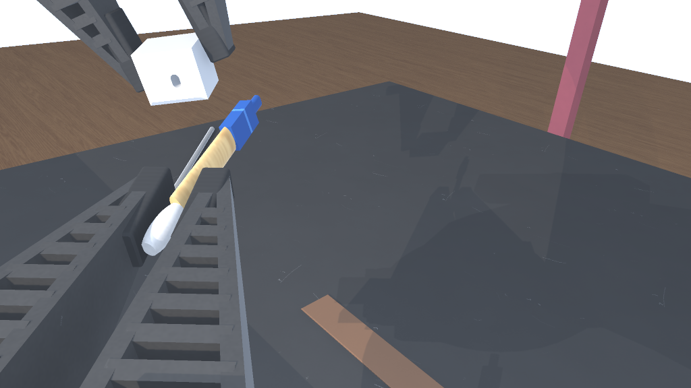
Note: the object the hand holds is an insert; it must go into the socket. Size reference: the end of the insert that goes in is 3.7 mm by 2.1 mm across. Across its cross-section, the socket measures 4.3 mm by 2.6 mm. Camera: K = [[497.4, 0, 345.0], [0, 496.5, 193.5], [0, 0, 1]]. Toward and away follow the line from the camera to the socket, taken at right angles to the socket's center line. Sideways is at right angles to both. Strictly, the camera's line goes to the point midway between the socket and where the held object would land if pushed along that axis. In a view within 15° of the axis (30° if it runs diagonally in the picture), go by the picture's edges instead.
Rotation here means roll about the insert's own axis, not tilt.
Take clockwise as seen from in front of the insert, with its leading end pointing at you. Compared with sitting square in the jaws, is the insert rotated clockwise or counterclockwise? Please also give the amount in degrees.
11° clockwise
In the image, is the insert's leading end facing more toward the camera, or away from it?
Away
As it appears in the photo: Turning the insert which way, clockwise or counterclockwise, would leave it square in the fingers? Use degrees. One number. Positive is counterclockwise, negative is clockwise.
-11
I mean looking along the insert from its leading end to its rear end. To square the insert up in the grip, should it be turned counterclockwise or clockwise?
Counterclockwise
